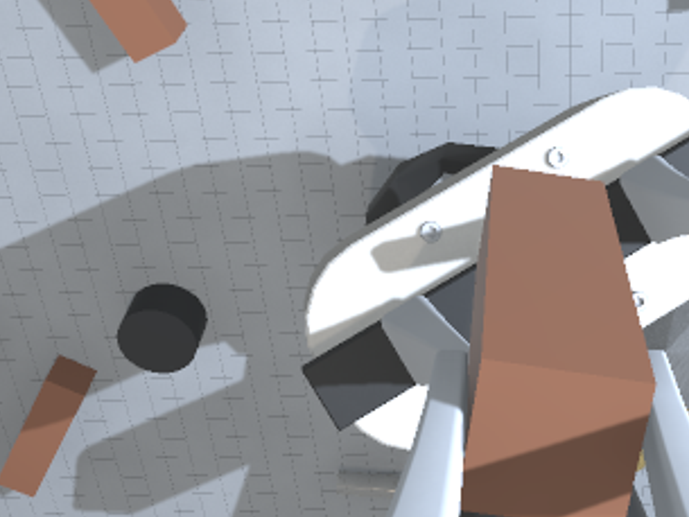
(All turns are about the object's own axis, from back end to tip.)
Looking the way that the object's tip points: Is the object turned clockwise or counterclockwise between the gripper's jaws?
Clockwise
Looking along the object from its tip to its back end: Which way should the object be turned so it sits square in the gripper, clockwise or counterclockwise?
Clockwise
